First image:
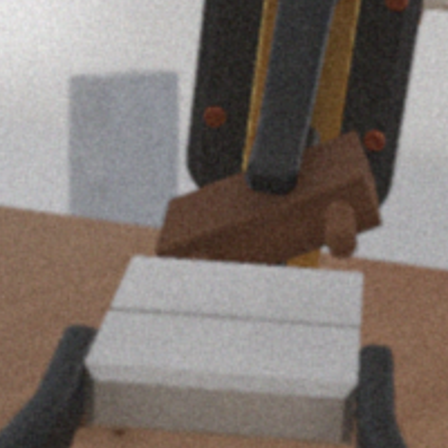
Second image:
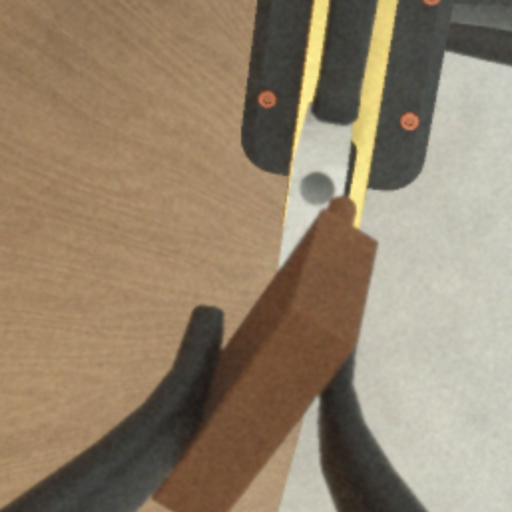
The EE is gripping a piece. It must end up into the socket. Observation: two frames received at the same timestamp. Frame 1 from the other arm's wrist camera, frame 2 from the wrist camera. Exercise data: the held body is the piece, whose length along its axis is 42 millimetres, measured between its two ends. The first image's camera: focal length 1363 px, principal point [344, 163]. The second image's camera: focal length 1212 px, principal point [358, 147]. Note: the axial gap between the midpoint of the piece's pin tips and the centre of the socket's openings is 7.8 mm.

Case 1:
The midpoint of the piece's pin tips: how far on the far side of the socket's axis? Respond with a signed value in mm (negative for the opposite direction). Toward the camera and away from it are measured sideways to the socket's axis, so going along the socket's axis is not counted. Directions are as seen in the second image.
-2.1
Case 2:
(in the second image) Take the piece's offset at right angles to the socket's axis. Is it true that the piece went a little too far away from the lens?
No
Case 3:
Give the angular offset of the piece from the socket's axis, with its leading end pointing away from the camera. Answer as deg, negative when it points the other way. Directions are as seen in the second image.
-4
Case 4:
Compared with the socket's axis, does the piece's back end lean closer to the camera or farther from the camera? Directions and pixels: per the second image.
Farther
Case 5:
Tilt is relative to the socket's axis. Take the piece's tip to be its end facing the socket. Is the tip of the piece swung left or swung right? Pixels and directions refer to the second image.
It's swung right.
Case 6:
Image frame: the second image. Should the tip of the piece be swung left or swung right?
It should be swung left.
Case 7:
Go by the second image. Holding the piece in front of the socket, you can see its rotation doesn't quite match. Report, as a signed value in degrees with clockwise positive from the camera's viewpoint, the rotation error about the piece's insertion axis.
+24 degrees
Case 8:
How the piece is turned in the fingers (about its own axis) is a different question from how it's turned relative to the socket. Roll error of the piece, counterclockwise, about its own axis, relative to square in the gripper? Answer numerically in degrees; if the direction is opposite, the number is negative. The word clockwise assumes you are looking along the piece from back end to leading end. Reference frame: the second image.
-29
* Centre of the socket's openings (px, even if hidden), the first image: [246, 292]
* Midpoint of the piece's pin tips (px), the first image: [267, 273]
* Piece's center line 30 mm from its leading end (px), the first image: [270, 209]
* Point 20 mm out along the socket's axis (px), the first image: [260, 237]
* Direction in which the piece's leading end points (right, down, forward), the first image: [0.04, 0.27, -0.96]
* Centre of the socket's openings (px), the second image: [306, 256]
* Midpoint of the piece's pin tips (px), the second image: [302, 263]
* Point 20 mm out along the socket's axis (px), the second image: [296, 313]
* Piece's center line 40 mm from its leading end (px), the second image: [253, 415]
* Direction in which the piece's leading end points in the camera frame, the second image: [0.11, -0.37, 0.92]
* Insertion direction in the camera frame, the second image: [0.03, -0.32, 0.95]
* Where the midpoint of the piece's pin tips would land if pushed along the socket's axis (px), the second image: [306, 243]
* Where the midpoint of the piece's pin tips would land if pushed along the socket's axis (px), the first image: [262, 296]
